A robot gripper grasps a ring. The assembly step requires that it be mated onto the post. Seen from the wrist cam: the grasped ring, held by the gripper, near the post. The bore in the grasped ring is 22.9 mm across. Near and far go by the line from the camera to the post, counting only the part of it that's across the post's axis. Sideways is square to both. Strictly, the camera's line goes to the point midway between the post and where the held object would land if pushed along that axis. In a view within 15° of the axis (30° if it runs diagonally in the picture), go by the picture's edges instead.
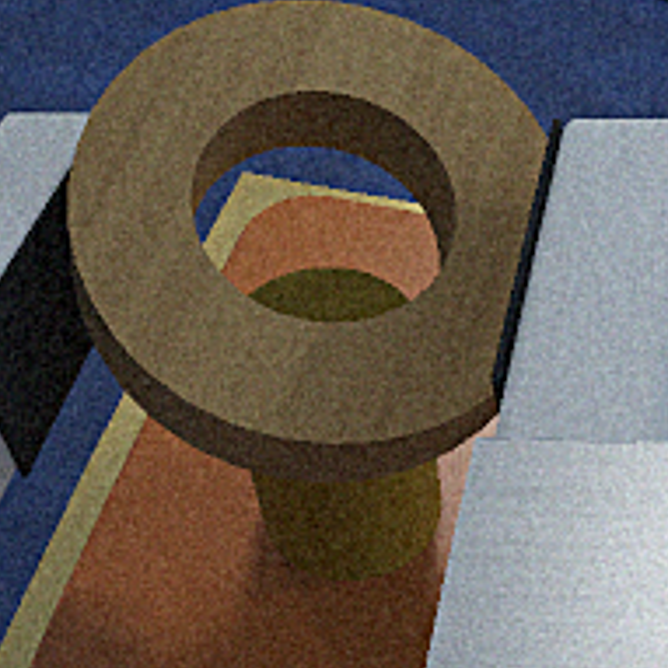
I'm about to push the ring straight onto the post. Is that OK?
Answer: Not yet. Swing the ring's back end 10° left and 16° away from the camera, pivoting on its leading end. Then slide it straight on.
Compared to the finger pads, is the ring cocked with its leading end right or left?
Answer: left
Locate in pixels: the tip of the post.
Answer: (321, 341)
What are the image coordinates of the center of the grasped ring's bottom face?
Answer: (314, 253)
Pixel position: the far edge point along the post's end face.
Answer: (308, 268)
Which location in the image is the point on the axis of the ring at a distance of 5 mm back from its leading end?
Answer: (320, 224)
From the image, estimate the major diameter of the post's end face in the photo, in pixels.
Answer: 205 px
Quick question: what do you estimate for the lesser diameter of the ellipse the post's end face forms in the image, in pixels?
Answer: 156 px
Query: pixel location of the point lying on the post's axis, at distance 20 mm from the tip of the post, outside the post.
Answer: (295, 184)
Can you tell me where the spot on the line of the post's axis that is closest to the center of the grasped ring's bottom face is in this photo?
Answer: (307, 262)
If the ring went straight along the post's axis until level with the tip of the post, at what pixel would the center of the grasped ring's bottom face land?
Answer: (327, 332)
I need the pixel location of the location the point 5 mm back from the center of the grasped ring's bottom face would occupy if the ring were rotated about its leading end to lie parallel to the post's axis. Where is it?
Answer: (308, 212)
